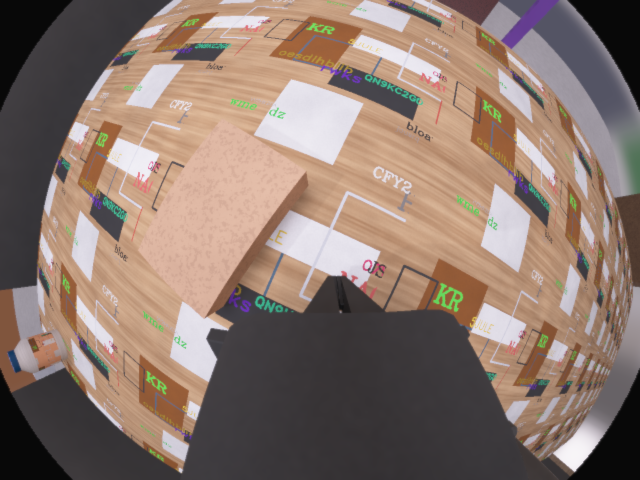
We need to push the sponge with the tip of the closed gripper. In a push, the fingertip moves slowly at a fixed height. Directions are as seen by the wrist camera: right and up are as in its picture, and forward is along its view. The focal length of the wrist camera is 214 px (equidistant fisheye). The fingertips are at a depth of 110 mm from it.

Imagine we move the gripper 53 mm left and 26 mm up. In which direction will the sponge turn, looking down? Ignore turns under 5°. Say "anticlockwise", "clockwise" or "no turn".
no turn
